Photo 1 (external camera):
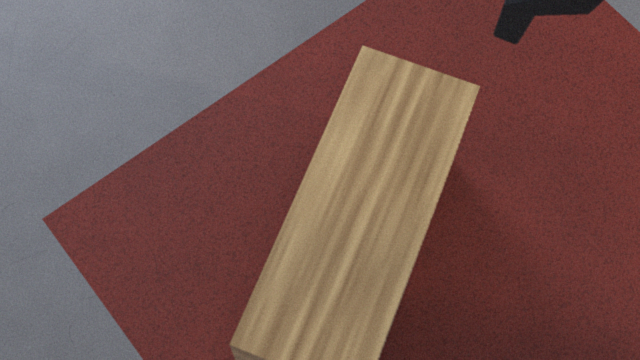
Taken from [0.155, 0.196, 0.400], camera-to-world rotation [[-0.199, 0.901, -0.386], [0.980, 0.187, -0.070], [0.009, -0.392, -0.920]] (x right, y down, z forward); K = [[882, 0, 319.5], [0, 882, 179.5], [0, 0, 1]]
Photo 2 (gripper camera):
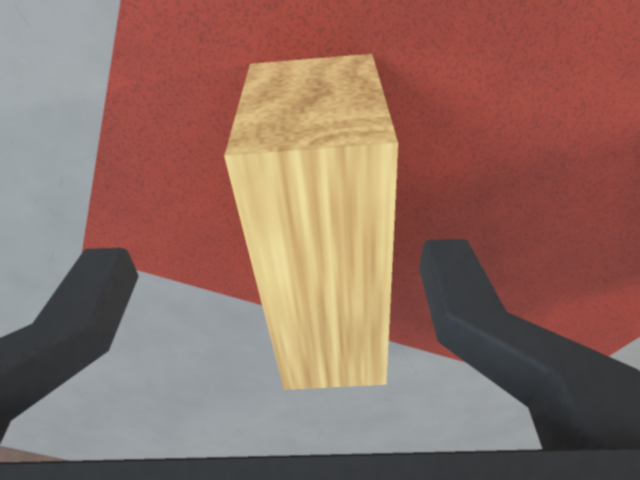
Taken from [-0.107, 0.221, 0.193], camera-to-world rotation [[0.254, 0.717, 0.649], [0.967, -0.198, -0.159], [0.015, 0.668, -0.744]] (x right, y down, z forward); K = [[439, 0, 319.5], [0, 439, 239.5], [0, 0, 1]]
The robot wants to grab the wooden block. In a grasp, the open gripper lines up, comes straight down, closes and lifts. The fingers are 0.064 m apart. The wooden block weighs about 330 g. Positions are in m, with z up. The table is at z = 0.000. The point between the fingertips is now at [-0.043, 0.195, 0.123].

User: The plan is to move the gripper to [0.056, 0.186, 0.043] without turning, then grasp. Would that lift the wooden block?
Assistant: Yes
